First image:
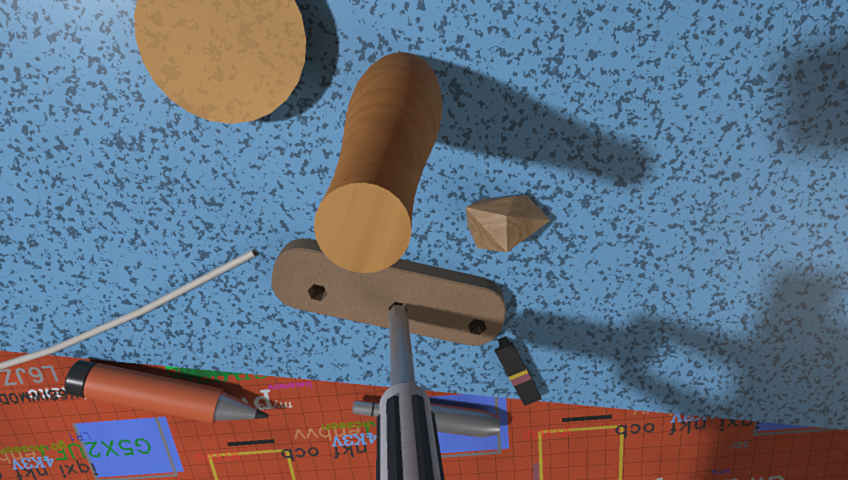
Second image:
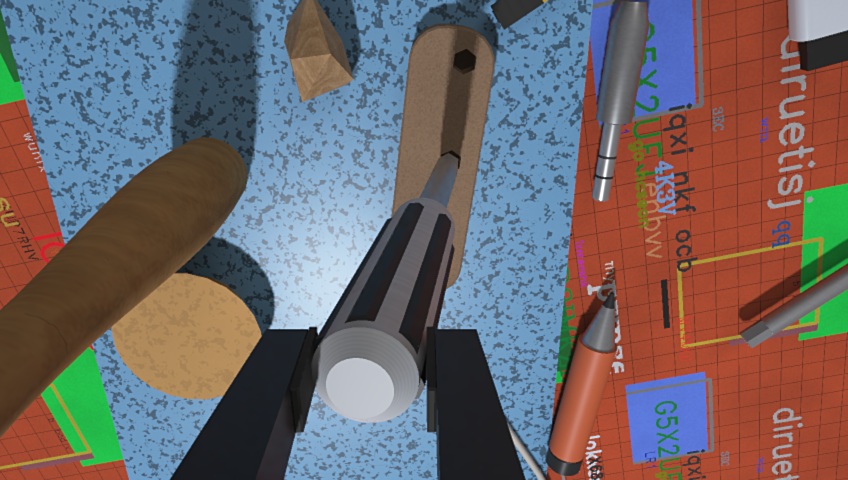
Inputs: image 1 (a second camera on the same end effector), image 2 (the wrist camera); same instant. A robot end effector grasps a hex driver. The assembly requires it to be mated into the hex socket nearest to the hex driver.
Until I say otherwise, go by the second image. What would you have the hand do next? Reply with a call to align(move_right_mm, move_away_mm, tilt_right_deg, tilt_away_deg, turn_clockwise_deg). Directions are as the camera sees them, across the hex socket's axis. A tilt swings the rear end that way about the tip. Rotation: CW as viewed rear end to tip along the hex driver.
align(0.7, 0.2, 7, 5, 7)
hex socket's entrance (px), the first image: (398, 310)
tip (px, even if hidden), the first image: (398, 312)
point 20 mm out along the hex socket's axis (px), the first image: (395, 335)
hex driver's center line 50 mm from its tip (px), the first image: (402, 371)
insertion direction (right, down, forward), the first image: [0.01, -0.40, 0.92]
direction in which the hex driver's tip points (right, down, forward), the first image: [-0.07, -0.28, 0.96]
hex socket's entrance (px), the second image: (450, 161)
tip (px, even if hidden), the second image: (448, 164)
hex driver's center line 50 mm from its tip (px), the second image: (432, 204)
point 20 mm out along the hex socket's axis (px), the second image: (452, 179)
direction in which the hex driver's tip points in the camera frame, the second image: [0.12, -0.34, 0.93]
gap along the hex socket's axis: 3.3 mm
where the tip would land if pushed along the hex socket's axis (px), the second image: (448, 161)
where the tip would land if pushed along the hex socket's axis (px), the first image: (398, 308)
